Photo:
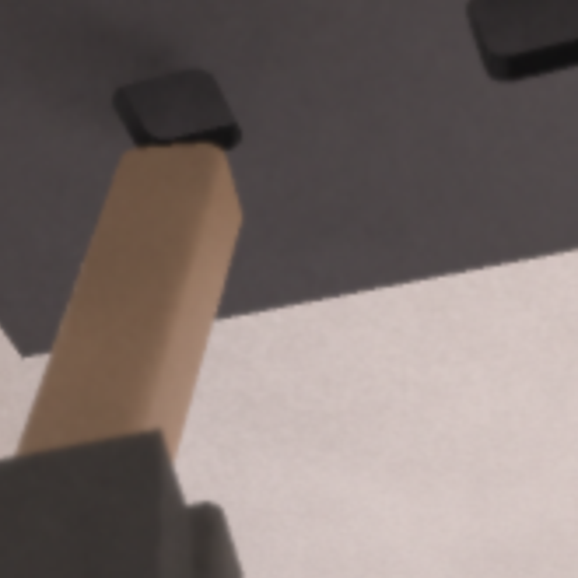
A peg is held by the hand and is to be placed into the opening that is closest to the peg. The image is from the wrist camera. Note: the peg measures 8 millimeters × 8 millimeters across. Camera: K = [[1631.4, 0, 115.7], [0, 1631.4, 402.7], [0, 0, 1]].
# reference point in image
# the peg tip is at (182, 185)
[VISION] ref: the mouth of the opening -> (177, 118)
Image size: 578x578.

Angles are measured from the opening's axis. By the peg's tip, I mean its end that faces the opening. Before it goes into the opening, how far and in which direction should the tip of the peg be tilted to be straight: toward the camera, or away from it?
3° toward the camera
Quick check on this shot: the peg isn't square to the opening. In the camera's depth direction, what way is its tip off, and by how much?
Away from the camera, 3°
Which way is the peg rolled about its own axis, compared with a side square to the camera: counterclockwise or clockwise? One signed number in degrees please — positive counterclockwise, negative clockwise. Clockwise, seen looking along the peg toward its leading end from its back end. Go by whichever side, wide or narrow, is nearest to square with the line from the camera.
27
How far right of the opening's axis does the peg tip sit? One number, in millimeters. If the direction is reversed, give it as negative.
1.2
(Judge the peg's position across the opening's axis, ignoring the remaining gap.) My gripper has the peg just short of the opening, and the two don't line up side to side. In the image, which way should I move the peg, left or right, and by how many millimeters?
Left, 1.2 mm
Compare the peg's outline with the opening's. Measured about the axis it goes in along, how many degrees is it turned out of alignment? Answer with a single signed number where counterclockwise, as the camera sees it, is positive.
-8 degrees
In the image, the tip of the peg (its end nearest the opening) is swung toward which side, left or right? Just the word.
right
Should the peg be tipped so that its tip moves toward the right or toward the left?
Its tip should move toward the left.
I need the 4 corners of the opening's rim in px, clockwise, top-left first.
(104, 90), (207, 63), (248, 145), (148, 169)
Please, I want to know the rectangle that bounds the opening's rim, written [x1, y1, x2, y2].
[104, 63, 248, 169]
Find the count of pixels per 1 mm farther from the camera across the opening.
9.9
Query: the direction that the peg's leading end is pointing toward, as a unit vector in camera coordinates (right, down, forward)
[0.23, -0.73, 0.65]
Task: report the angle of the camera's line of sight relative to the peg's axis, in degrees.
42
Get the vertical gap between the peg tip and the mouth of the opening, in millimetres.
6.9
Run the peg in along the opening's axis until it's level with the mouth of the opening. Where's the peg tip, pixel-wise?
(192, 121)
